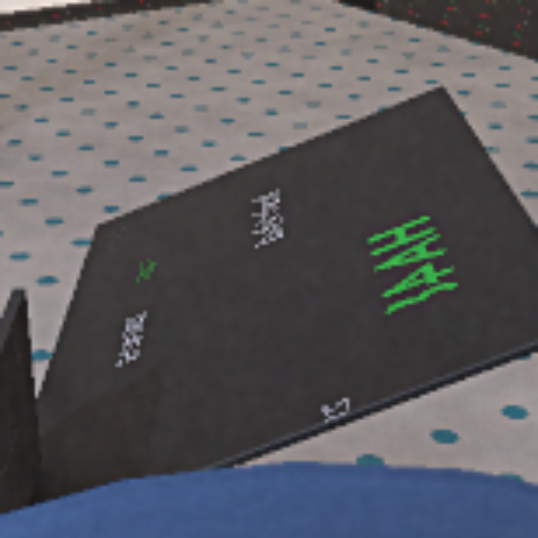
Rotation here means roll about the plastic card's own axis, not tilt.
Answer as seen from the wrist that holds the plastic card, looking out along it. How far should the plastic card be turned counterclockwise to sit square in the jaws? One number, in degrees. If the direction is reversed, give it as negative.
-19

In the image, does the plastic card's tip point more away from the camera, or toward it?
away

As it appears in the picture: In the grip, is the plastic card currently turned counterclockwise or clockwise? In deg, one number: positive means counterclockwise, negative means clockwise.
19

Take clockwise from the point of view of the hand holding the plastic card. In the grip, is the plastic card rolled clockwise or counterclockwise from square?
counterclockwise

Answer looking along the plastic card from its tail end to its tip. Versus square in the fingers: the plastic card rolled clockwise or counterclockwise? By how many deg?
19 degrees counterclockwise
